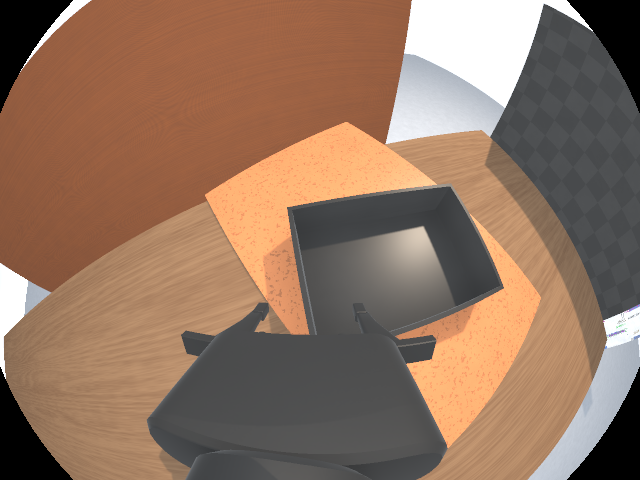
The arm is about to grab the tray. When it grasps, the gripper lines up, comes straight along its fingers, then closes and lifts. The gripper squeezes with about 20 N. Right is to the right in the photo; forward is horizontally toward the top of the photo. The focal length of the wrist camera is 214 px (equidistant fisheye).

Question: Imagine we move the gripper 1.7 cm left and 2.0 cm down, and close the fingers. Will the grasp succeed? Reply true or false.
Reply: true

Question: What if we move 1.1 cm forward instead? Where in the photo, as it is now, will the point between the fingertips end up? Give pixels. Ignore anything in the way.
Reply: [310, 293]

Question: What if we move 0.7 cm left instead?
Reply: [299, 308]

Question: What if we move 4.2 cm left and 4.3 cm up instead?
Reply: [226, 290]

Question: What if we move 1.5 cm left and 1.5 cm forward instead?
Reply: [289, 287]

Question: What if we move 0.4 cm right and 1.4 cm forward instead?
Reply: [315, 288]

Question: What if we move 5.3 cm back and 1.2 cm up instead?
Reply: [307, 387]

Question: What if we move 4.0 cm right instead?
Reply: [368, 307]
